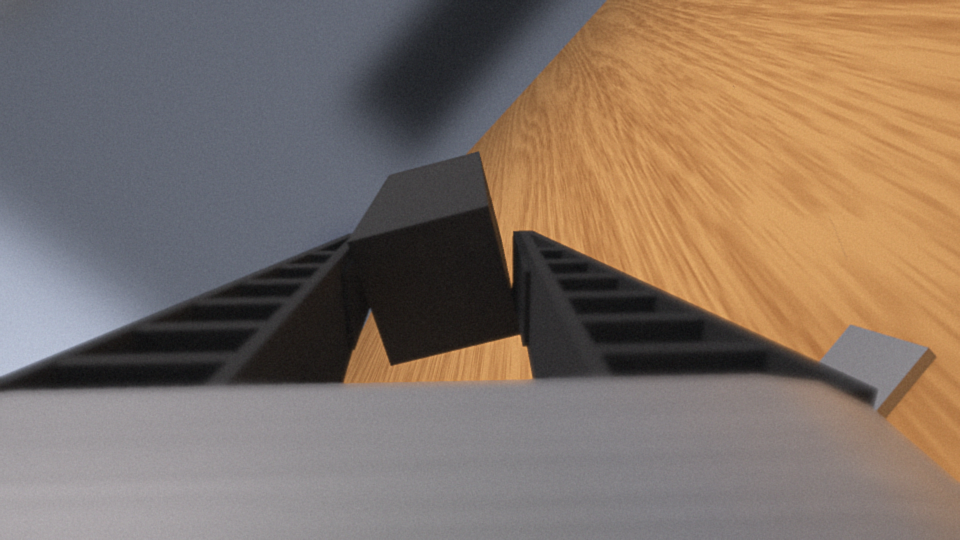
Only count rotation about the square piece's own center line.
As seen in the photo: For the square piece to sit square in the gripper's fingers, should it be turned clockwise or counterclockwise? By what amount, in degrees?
clockwise, 14 degrees
